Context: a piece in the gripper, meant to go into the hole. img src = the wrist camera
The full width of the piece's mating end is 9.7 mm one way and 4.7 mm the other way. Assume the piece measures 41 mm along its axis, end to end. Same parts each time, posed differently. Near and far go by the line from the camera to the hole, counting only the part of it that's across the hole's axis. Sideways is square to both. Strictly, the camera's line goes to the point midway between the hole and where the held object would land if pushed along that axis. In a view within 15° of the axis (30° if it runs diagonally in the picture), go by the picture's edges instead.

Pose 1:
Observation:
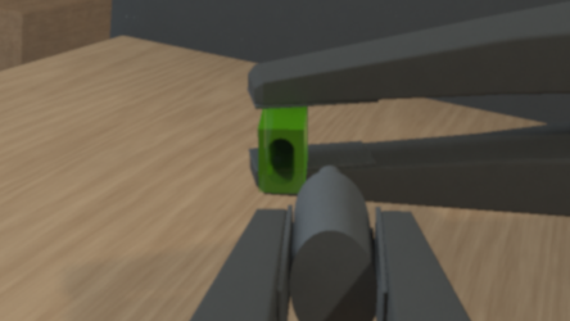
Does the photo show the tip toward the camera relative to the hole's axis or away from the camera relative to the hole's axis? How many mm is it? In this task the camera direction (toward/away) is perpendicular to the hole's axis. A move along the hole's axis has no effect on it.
away, 0.4 mm

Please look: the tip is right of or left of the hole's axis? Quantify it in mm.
right, 10.8 mm

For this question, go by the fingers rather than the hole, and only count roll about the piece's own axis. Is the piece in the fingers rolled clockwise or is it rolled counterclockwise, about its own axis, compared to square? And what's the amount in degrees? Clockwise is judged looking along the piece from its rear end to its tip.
counterclockwise, 7°

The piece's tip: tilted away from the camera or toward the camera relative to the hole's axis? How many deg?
0°

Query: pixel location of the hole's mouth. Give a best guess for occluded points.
(281, 161)

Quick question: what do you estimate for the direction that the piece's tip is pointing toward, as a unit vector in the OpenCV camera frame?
[-0.05, -0.38, 0.92]

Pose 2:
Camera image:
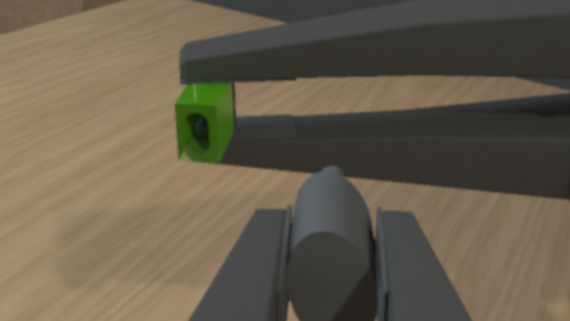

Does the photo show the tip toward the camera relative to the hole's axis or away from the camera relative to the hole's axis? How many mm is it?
toward, 13.6 mm

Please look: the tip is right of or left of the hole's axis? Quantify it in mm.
right, 32.1 mm

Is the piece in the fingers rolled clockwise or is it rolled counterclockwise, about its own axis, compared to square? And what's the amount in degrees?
counterclockwise, 14°

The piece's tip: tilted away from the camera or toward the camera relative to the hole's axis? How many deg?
away, 4°

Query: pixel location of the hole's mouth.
(197, 133)

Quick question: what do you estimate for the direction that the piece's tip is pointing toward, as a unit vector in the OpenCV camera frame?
[-0.03, -0.39, 0.92]

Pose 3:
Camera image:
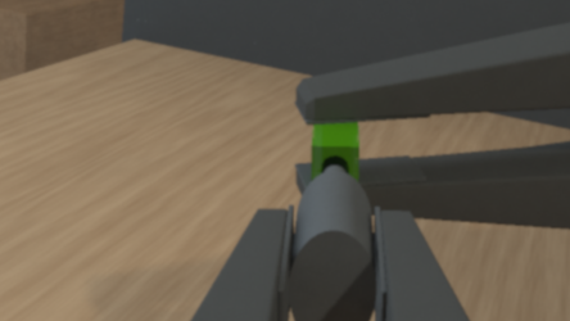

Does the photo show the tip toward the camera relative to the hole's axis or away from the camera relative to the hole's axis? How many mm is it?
0.0 mm

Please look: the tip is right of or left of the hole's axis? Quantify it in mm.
0.0 mm

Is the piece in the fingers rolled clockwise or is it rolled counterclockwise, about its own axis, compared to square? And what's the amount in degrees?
0°

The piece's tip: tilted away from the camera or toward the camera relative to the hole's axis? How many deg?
0°

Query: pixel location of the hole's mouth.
(334, 179)

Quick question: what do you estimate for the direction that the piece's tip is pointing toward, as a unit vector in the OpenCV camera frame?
[-0.03, -0.39, 0.92]

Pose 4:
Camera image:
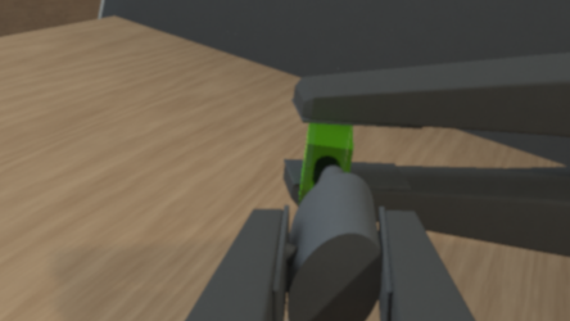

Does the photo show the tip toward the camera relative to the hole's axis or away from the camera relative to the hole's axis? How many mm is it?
toward, 1.8 mm

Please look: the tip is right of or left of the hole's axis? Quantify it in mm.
right, 0.7 mm

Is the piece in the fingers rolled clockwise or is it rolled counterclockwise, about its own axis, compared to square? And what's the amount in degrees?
clockwise, 21°

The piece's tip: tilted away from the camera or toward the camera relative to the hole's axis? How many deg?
0°

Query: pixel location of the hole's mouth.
(325, 178)

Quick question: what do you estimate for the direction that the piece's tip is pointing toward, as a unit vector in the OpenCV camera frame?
[-0.07, -0.39, 0.92]

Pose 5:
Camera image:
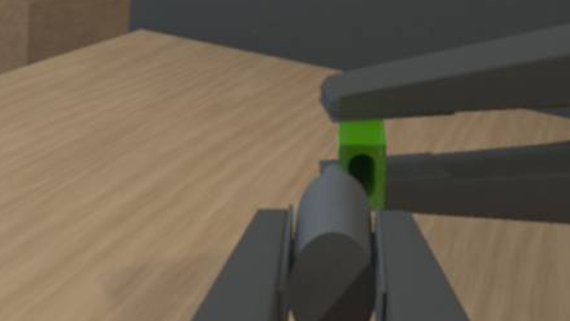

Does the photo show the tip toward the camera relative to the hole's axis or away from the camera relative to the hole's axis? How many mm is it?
toward, 0.1 mm

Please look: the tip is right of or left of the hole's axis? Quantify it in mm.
left, 5.6 mm

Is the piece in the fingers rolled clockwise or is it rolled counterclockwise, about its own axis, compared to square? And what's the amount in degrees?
0°

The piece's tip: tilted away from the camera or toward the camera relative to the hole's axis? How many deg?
0°

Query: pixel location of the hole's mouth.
(361, 177)

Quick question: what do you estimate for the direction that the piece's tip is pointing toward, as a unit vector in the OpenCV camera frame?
[-0.02, -0.40, 0.92]

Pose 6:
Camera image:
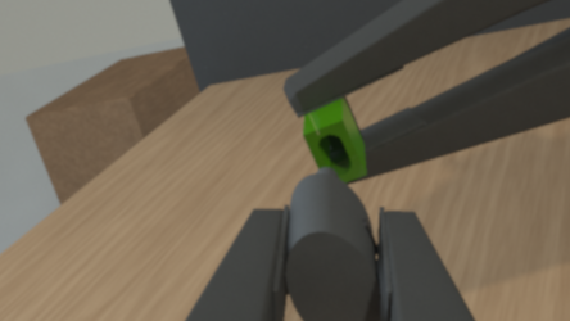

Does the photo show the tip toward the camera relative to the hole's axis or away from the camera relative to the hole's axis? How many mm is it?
toward, 3.2 mm

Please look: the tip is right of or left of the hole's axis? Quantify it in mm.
left, 1.0 mm

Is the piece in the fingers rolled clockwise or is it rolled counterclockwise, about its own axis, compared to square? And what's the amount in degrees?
counterclockwise, 22°

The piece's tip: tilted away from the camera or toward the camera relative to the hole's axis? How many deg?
away, 2°

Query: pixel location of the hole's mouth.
(335, 155)

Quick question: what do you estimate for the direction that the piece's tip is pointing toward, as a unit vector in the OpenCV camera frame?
[-0.05, -0.38, 0.92]
